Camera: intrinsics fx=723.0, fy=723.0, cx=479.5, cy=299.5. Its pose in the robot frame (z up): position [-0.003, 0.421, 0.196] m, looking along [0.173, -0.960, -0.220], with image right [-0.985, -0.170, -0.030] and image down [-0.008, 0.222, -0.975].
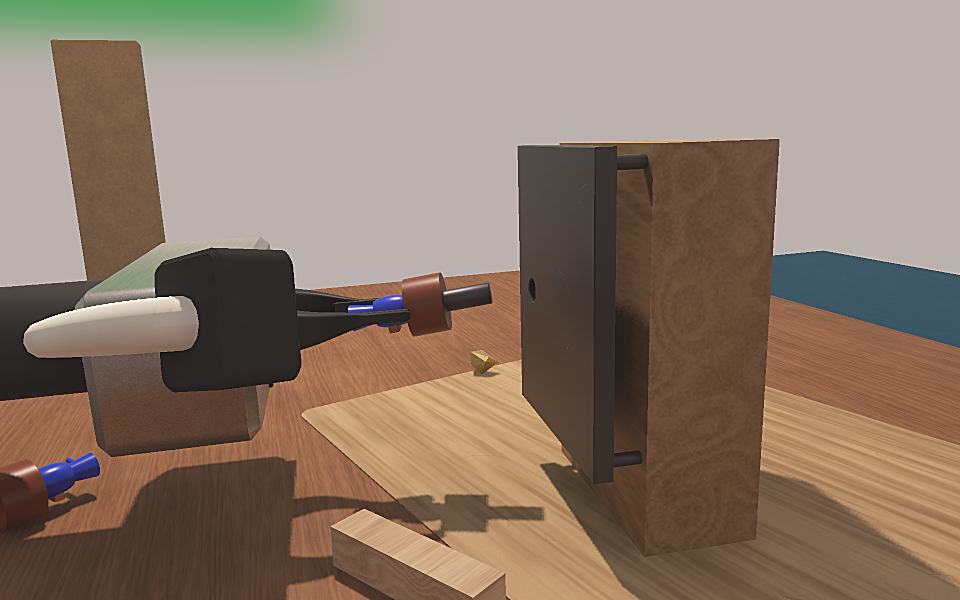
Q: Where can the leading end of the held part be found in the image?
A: (490, 292)

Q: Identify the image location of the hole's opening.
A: (532, 290)

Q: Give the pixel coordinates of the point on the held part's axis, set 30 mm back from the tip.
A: (423, 305)

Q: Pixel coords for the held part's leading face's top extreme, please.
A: (488, 282)

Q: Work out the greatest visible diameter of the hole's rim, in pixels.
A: 23 px

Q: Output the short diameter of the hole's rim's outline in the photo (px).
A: 6 px

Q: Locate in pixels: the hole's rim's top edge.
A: (531, 278)

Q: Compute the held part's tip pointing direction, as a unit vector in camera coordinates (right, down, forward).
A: [0.98, -0.18, -0.07]

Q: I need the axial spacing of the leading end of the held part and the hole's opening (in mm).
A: 18.6 mm

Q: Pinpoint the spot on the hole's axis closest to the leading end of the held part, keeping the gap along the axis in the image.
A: (490, 293)

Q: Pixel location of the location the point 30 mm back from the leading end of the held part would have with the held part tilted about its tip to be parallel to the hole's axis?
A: (422, 298)

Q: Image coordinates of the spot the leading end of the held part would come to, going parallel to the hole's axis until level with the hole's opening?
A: (532, 289)

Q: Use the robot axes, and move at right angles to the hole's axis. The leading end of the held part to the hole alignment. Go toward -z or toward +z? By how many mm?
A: -z, 0.2 mm

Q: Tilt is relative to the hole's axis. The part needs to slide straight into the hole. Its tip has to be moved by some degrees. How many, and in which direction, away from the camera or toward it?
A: 16 degrees, away from the camera.

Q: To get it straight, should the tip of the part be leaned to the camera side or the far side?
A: Lean it 16° to the far side.

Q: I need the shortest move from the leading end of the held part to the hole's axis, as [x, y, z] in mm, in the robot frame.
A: [0.0, 0.1, -0.2]

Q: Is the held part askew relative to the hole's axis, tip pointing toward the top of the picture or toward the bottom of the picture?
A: up

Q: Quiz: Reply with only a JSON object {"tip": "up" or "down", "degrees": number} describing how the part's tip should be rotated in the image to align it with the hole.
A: {"tip": "down", "degrees": 6}

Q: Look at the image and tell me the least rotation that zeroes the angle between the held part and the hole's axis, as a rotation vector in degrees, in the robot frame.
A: [4, -9, 14]

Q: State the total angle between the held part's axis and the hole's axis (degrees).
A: 17°
